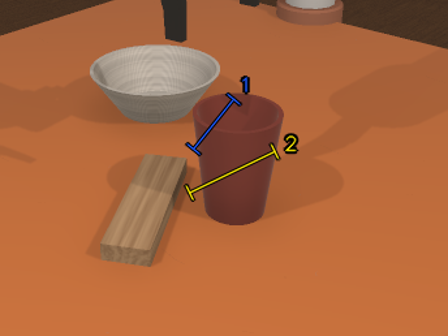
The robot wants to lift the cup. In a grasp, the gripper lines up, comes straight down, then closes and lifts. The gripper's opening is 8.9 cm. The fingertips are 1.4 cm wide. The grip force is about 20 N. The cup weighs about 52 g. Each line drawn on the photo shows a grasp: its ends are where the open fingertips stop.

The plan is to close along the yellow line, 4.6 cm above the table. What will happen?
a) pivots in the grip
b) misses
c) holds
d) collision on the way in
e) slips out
d
